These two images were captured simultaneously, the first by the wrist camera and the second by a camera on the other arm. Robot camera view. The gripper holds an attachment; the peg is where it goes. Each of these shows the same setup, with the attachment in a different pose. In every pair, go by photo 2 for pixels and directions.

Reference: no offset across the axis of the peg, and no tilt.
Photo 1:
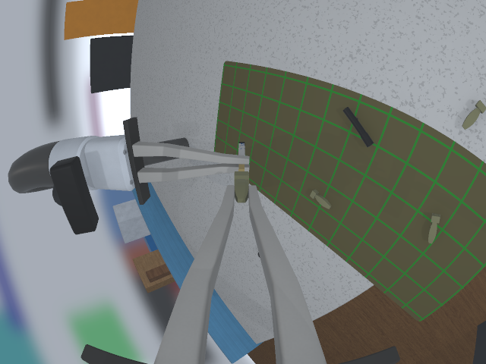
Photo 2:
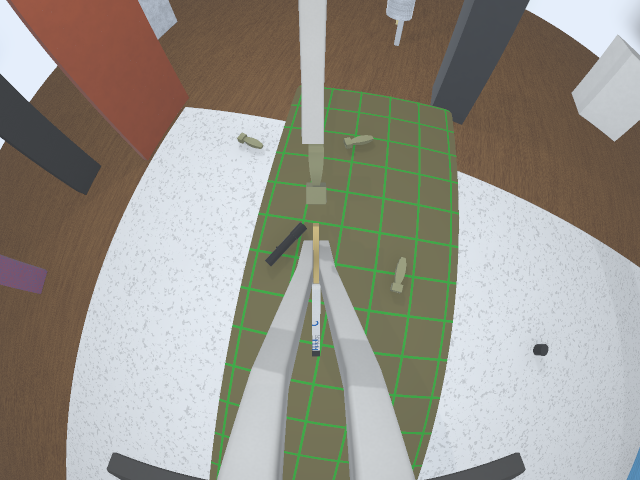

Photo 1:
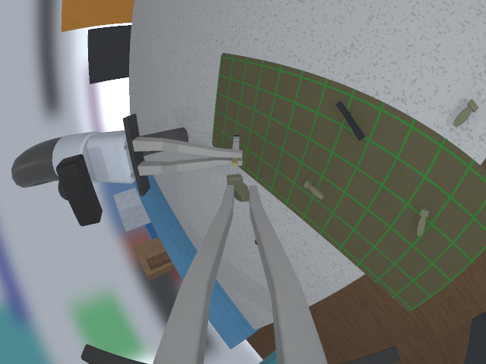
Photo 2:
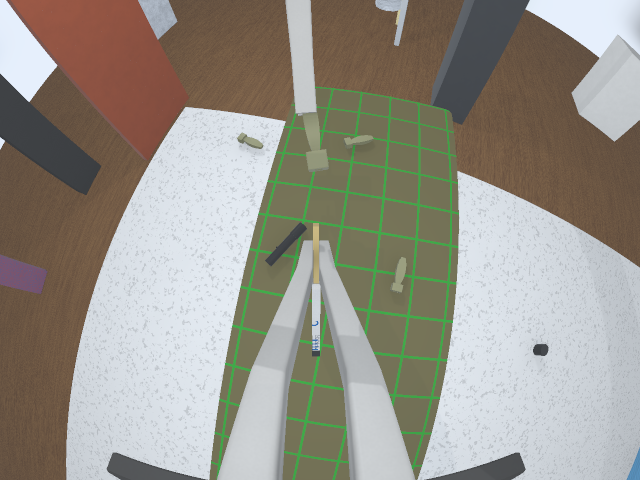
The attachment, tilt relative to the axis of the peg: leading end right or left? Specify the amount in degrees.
right, 9°
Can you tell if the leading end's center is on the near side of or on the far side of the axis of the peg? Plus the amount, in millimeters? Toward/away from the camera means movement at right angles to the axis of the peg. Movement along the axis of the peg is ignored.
0.0 mm
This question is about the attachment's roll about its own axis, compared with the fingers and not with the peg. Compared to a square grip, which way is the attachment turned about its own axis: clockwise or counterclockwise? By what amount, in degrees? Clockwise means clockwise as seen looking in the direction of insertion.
counterclockwise, 1°
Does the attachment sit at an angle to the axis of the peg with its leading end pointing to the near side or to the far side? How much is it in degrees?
near side, 14°
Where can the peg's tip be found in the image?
[316, 224]
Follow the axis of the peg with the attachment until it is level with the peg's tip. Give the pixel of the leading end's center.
[318, 224]
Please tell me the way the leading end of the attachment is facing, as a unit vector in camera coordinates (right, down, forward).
[0.15, 0.97, 0.17]
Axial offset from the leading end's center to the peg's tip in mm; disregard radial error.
27.0 mm

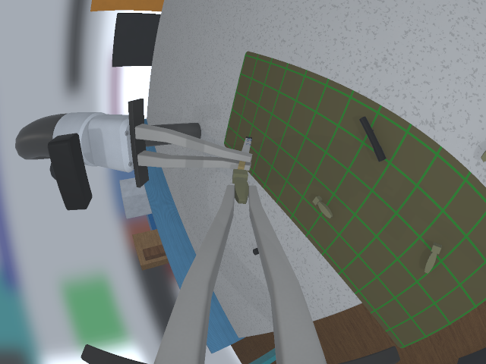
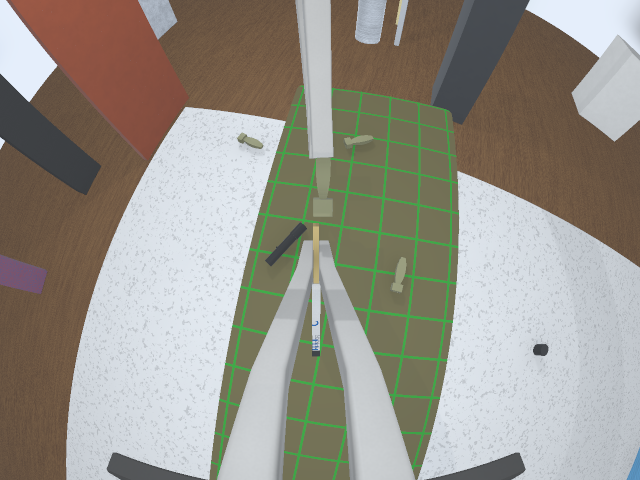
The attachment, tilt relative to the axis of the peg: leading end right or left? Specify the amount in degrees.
0°
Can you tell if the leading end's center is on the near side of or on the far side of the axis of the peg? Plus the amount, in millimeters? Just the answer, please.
near side, 0.1 mm
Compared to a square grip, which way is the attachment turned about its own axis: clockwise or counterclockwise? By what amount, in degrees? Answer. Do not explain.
clockwise, 8°
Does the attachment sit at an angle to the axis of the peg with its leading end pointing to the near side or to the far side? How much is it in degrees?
near side, 9°
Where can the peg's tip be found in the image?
[316, 224]
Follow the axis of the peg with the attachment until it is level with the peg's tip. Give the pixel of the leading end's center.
[322, 224]
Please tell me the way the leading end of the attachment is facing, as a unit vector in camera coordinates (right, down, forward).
[-0.01, 0.97, 0.24]
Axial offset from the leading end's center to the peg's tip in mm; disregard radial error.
4.8 mm

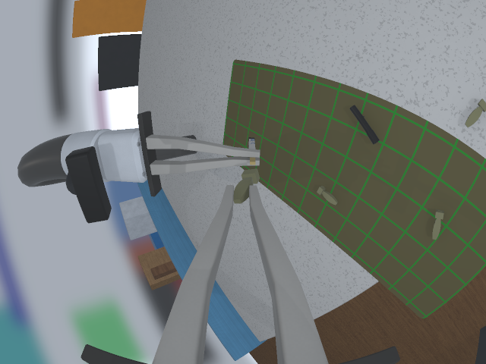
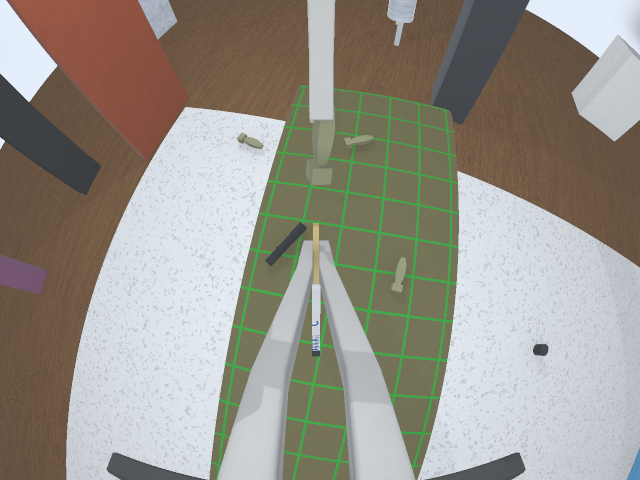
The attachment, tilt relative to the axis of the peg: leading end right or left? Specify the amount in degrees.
left, 5°
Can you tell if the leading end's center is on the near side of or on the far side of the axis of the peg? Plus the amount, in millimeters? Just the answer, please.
near side, 0.8 mm
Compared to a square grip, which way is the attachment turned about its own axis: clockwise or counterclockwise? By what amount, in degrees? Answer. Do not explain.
counterclockwise, 16°
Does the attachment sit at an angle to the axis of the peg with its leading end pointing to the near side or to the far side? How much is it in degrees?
far side, 15°
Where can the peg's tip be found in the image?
[316, 224]
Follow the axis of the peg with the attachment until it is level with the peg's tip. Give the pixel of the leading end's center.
[317, 225]
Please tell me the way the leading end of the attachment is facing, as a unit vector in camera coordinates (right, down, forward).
[-0.09, 0.77, 0.63]
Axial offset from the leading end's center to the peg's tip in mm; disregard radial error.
22.4 mm

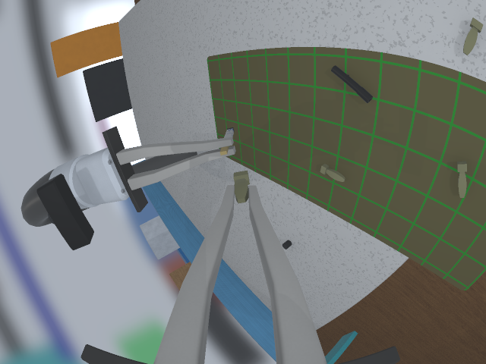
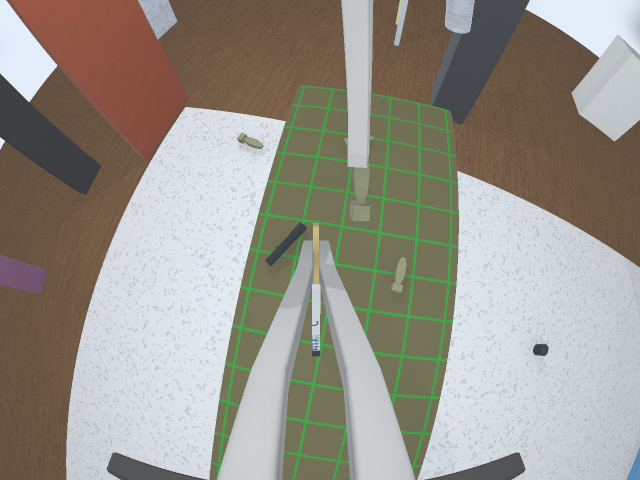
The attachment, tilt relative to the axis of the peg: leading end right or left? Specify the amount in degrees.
0°
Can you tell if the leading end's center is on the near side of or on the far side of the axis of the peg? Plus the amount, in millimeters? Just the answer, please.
far side, 11.4 mm
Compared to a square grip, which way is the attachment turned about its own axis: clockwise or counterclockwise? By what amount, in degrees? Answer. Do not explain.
counterclockwise, 11°
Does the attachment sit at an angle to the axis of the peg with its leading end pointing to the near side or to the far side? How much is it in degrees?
near side, 1°
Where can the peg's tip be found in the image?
[316, 224]
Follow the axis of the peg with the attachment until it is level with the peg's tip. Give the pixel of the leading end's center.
[359, 219]
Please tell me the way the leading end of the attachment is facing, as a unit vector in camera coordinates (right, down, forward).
[0.00, 0.92, 0.38]
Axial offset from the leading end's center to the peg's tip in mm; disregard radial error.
0.5 mm

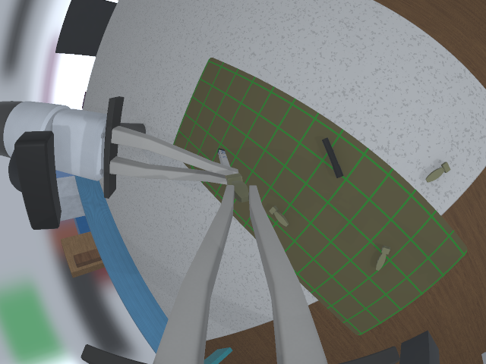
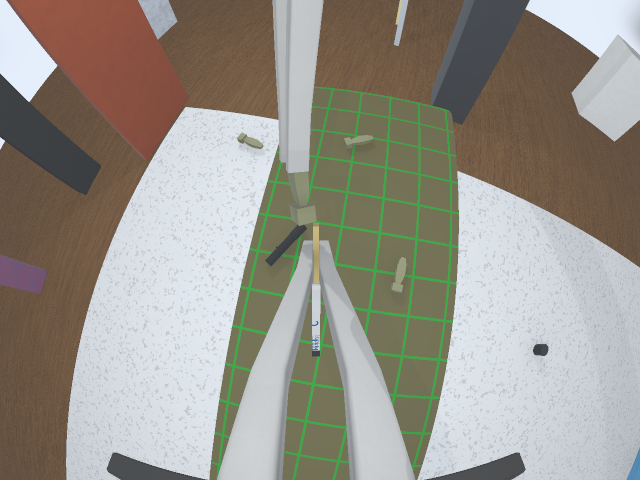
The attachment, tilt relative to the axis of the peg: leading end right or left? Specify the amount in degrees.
right, 7°
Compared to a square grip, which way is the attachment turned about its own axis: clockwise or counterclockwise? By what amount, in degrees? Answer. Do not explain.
counterclockwise, 7°
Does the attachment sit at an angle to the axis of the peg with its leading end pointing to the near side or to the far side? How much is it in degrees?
near side, 1°
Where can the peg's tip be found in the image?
[316, 224]
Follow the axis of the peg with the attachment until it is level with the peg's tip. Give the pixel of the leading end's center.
[304, 224]
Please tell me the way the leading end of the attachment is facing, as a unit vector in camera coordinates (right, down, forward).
[0.12, 0.91, 0.39]
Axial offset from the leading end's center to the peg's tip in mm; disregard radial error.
1.9 mm
